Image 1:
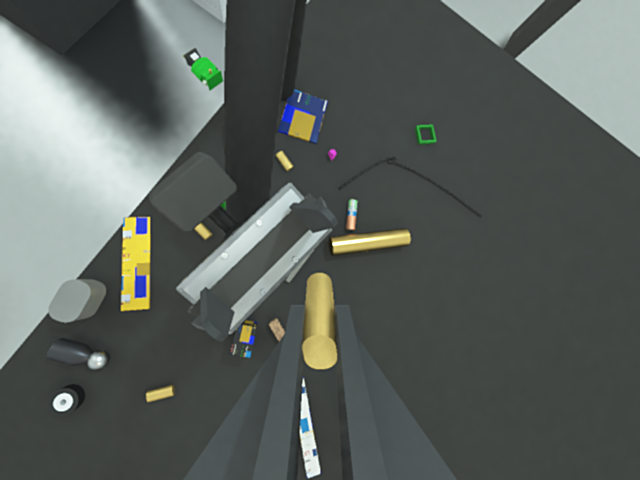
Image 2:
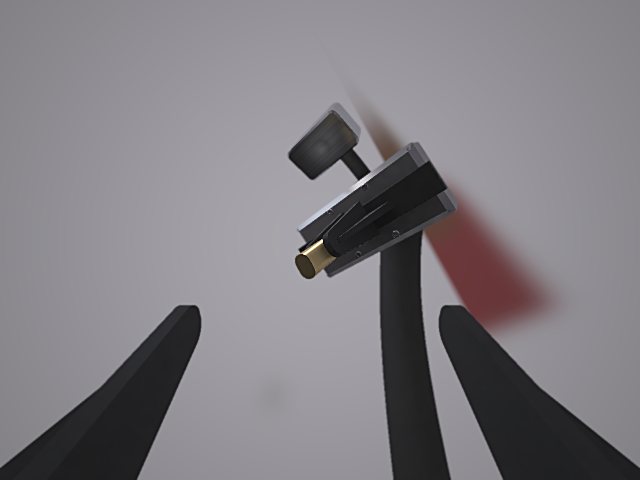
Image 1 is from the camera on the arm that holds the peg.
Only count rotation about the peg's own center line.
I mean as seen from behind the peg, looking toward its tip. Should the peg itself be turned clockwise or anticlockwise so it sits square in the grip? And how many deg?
7° clockwise
